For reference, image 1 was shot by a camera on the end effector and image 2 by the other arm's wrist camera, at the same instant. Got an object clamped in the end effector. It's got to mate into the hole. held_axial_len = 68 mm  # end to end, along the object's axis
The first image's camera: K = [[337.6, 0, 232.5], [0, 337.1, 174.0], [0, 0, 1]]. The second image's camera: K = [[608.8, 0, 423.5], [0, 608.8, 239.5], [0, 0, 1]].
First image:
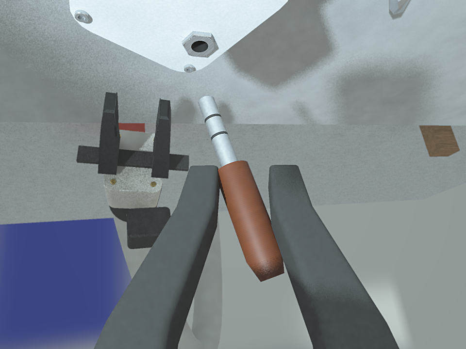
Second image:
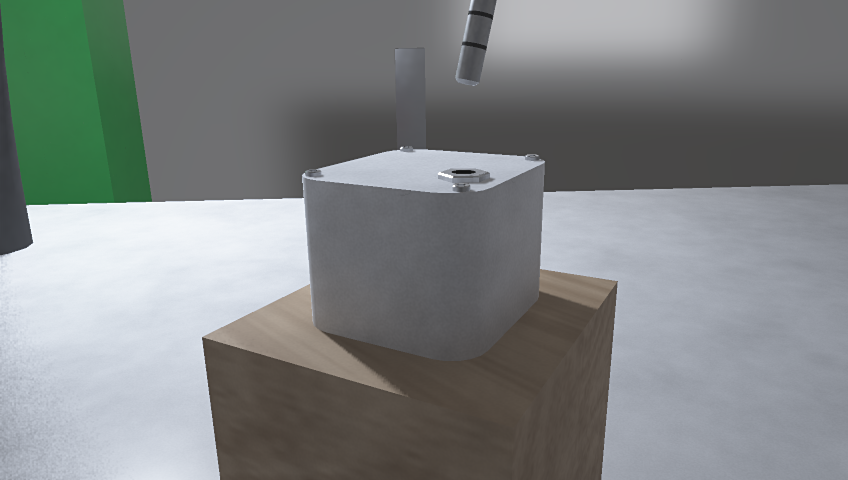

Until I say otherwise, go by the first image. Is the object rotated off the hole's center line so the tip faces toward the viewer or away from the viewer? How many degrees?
away, 1°

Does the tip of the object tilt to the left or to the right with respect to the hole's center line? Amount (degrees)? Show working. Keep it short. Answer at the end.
Tip at (205, 98)
50 mm back along its center line: (251, 222)
If it were straight, that would be at (218, 230)
The difference has a component of 33.6 px to the right
At about 3.06 px/mm, that's 33.6 / 3.06 = 11.0 mm
Its back end leans asin(11.0 / 50) = 13° that way, so its tip points to the left
Answer: left, 13°

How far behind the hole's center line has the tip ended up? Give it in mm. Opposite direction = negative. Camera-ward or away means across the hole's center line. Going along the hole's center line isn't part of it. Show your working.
The first image: tip at (205, 98), hole at (199, 46)
The second image: tip at (466, 84), hole at (463, 172)
Let g be the gap along the axis, d the offset away from the first image's camera, and s the offset to the right in the first image
s ≈ 0.1 mm
In the first image it looks 18.5 mm out along the axis: 0.76 g + 0.65 d = 18.5
In the second image it looks 22.4 mm out along the axis: 0.98 g - 0.17 d + 0.06 s = 22.4
Solving: g = 23.1 mm, d = 1.4 mm
Answer: 1.4
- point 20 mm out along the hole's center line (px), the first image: (204, 89)
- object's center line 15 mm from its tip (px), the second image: (478, 23)
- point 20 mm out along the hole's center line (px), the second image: (464, 96)
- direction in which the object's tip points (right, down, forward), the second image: [-0.19, 0.96, 0.21]
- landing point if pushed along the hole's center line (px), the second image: (465, 173)
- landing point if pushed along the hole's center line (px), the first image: (200, 49)
